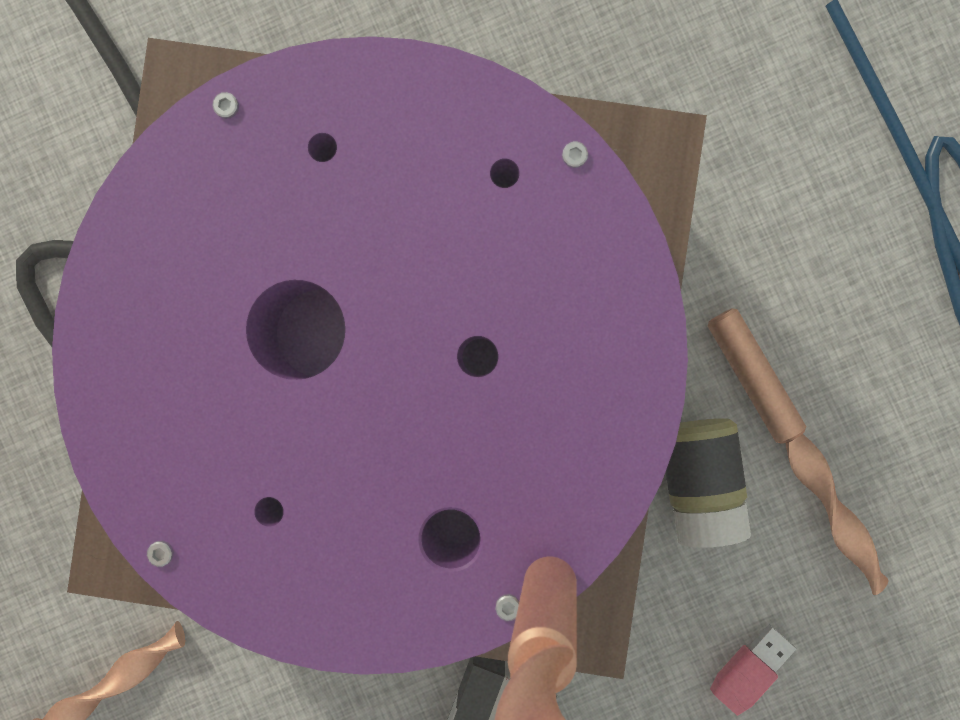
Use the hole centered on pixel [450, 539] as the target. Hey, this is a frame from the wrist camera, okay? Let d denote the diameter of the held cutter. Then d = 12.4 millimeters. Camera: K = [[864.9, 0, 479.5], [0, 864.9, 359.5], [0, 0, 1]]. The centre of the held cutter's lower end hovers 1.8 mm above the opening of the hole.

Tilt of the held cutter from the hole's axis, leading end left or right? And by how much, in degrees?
Right, 5 deg
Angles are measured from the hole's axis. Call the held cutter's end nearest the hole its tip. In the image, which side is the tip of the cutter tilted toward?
Right
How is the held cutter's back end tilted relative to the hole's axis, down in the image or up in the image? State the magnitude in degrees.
Down, 2 deg
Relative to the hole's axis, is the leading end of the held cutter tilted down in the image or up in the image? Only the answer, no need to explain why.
Up
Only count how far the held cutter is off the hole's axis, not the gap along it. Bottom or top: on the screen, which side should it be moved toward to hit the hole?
top
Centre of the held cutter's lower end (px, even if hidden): [550, 580]
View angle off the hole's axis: 12 deg
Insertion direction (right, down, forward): [0.03, 0.00, 1.00]
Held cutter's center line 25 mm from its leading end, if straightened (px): [557, 611]
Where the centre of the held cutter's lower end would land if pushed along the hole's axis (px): [550, 579]
